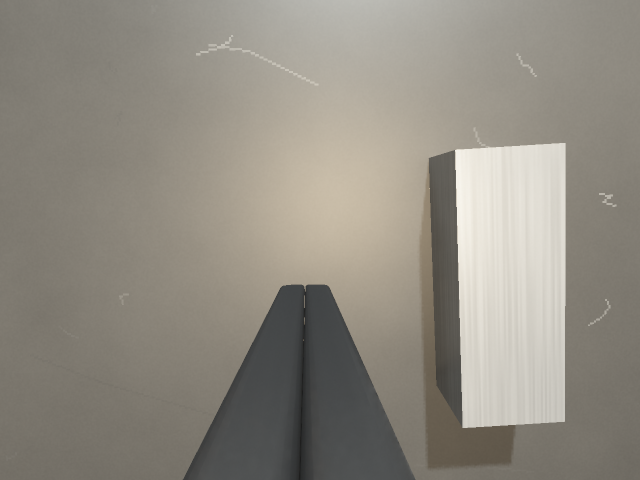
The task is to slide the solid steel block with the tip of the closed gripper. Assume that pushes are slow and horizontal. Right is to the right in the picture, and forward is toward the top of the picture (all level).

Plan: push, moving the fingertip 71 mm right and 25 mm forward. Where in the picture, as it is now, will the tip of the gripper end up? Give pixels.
(571, 196)

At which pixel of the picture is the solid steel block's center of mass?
(492, 280)

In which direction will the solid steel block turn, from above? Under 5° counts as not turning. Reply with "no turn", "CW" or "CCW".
CW
